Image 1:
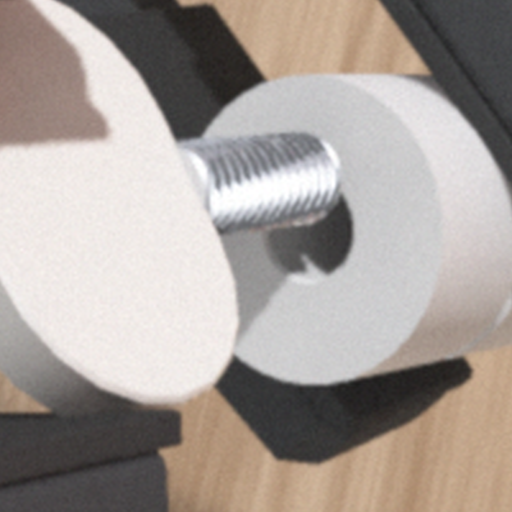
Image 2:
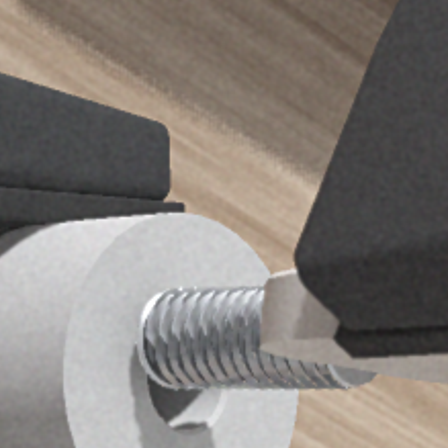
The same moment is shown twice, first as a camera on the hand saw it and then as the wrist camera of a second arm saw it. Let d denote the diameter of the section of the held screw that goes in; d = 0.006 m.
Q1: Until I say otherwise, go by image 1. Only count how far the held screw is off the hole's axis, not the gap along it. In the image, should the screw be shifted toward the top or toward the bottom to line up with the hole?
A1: Toward the bottom
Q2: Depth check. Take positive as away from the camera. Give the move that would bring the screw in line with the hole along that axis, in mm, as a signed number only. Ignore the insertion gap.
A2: +0.7
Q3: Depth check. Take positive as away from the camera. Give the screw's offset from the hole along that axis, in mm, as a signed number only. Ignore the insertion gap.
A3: -0.7
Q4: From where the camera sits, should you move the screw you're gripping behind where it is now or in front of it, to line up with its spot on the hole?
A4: Behind
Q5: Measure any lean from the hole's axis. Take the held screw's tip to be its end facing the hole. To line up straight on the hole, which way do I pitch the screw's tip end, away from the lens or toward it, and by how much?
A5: Away from the lens, 1.5°
